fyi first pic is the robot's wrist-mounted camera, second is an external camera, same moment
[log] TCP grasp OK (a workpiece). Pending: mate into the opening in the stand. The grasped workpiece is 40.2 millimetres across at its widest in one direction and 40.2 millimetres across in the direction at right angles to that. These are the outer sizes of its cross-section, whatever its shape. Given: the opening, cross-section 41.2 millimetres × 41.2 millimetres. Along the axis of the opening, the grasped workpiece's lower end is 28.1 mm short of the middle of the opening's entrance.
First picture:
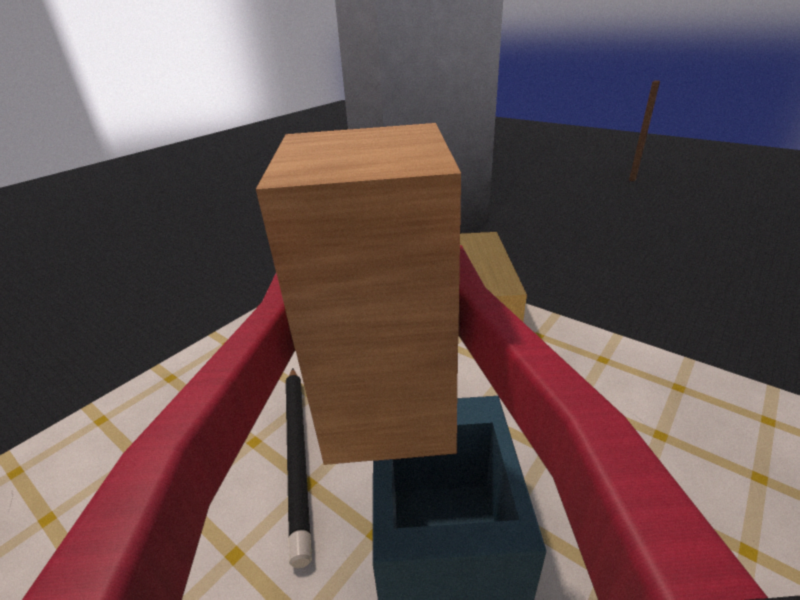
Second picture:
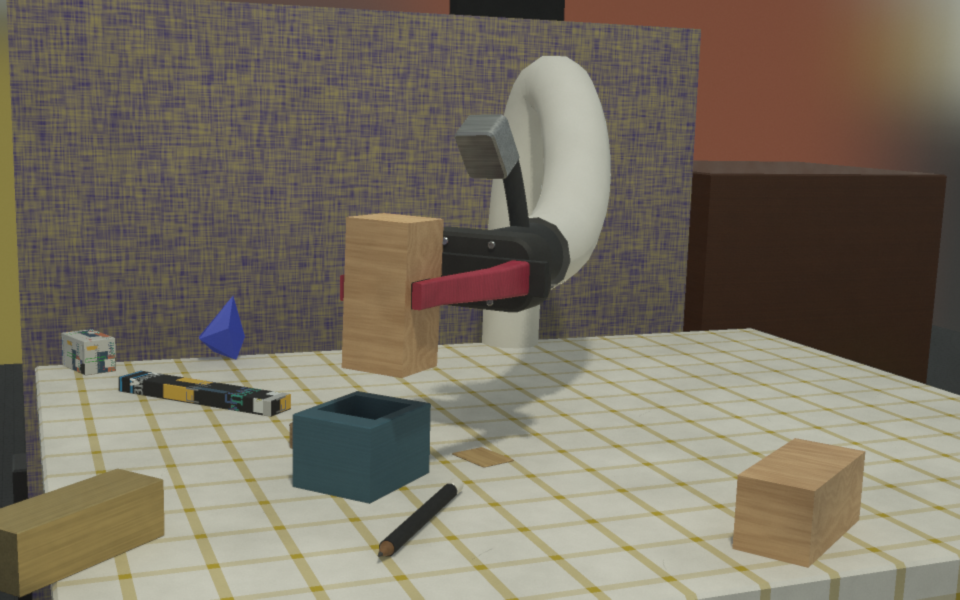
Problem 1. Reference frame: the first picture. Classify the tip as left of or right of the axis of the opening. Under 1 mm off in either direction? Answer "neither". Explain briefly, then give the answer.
Tip at (387, 408), opening at (448, 470)
Gap along the axis ≈ 28.1 mm
Pushed straight in, it lands at (392, 461)
Its miss has a component of 56.1 px left
Scale that way ≈ 2.72 px/mm
Offset = 56.1 / 2.72 = 20.6 mm
Answer: left
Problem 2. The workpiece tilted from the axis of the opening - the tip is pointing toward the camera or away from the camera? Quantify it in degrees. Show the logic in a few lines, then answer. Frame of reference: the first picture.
If it were straight, the workpiece would be seen about 43° from end-on
It's seen about 42° from end-on
Its top leans 43 - 42 = 1° toward the camera, so its tip points away from the camera
Answer: away, 1°
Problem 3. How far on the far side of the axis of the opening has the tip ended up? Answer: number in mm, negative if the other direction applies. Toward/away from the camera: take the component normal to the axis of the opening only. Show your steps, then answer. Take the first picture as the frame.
The first picture: tip at (387, 408), opening at (448, 470)
The second picture: tip at (389, 367), opening at (364, 407)
Let g be the gap along the axis, d the offset away from the first picture's camera, and s the offset to the right in the first picture
s ≈ -20.6 mm
In the first picture it looks 18.2 mm out along the axis: 0.59 g + 0.8 d + 0.08 s = 18.2
In the second picture it looks 23.2 mm out along the axis: 0.97 g - 0.21 d + 0.15 s = 23.2
Solving: g = 28.0 mm, d = 4.2 mm
Answer: 4.2
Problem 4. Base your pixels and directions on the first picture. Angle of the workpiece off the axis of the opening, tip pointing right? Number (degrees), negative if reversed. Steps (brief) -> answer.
Tip at (387, 408)
50 mm back along its center line: (374, 284)
If it were straight, that would be at (377, 282)
The difference has a component of 2.9 px left
At about 3.6 px/mm, that's 2.9 / 3.6 = 0.8 mm
Its top leans asin(0.8 / 50) = 1° that way, so its tip points right
Answer: 1
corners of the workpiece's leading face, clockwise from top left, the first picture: (331, 372), (439, 363), (456, 453), (323, 465)
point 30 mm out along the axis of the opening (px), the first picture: (449, 412)
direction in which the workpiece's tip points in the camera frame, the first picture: [0.06, 0.82, 0.57]
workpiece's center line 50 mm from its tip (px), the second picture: (393, 281)
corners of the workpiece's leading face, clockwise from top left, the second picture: (341, 367), (379, 356), (437, 366), (401, 378)
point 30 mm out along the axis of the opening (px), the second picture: (365, 357)
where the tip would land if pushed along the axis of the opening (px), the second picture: (389, 413)
